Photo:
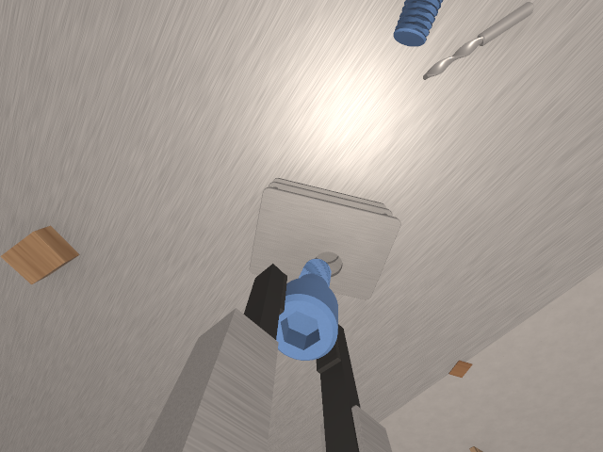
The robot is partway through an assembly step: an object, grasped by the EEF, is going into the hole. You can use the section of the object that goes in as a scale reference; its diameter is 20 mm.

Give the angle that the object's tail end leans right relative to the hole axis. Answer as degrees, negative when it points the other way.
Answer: -5
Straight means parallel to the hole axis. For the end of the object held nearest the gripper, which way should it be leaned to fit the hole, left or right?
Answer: right
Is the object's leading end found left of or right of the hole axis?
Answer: left
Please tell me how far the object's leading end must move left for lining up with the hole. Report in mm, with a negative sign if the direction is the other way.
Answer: -7.8
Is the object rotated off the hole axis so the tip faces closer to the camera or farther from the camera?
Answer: farther
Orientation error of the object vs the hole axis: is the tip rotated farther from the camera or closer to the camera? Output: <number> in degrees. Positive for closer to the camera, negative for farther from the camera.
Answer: -11
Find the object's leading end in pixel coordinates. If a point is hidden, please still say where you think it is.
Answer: x=317, y=271
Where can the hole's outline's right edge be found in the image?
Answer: x=342, y=264
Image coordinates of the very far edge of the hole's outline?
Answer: x=328, y=277
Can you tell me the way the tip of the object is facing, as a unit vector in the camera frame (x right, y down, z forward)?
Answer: [0.16, -0.17, 0.97]
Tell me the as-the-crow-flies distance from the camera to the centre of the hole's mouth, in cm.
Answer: 17.5 cm
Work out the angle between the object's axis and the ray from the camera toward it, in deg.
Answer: 21
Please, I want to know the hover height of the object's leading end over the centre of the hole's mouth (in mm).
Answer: 5.7
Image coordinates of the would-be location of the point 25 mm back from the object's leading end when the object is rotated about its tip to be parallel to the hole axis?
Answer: x=317, y=293
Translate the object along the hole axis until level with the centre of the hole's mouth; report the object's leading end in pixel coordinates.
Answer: x=317, y=267
